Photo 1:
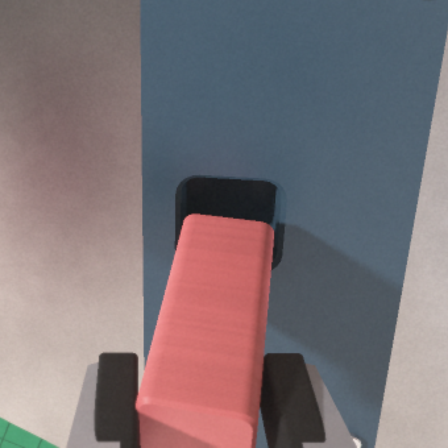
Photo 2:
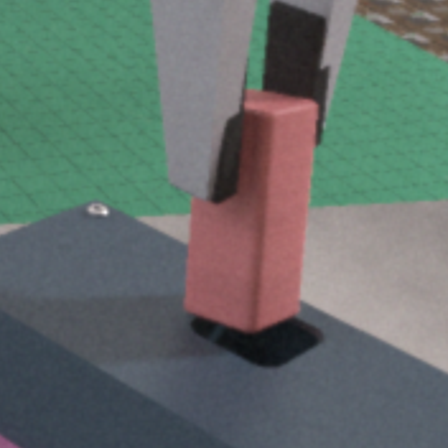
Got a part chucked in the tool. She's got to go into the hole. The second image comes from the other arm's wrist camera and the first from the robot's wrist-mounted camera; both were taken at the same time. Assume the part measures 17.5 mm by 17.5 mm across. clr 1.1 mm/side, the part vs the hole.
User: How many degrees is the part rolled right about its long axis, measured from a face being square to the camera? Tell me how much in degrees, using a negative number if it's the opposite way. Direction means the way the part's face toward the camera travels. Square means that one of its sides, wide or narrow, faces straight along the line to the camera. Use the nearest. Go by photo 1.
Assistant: -5
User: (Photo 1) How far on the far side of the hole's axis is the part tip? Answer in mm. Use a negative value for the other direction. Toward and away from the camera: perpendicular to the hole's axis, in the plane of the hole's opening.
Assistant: 4.5
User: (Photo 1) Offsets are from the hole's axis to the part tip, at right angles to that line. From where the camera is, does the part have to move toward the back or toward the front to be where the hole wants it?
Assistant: front
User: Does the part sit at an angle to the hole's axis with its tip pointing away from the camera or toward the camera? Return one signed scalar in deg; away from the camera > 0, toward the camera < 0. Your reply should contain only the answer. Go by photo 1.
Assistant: -9
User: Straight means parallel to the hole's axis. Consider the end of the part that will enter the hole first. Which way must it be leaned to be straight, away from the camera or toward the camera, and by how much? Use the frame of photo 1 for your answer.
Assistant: Away from the camera, 9°
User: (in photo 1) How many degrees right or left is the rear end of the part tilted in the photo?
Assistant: 5° left.
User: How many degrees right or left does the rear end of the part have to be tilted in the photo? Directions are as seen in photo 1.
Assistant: 5° right.
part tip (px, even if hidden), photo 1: x=227, y=249
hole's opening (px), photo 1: x=229, y=225
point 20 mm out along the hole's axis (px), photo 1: x=226, y=285
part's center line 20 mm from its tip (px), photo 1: x=214, y=327
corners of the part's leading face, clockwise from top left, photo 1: x=187, y=213, x=271, y=223, x=265, y=284, x=186, y=274
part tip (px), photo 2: x=241, y=312
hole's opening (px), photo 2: x=257, y=330
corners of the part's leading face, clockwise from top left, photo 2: x=183, y=310, x=232, y=292, x=298, y=313, x=250, y=333
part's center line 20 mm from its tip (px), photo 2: x=249, y=214
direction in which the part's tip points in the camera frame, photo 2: [-0.04, 0.95, 0.30]
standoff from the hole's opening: 2.0 mm
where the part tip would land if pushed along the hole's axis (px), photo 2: x=239, y=320
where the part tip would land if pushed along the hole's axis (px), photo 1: x=227, y=244
